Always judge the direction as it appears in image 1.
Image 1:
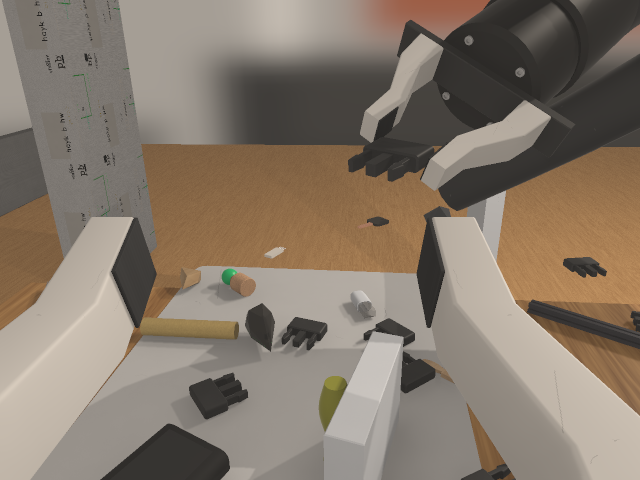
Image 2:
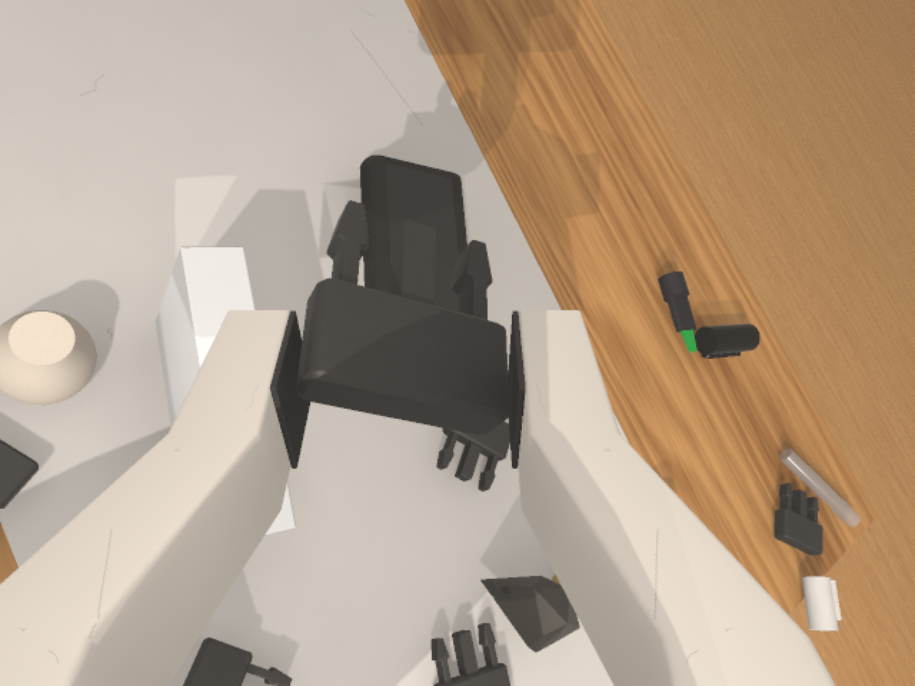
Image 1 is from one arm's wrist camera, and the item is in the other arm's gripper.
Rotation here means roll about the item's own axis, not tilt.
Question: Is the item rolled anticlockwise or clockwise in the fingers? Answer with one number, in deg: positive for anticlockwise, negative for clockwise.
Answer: 26.5

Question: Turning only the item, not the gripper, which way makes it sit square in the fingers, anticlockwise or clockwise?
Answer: Clockwise
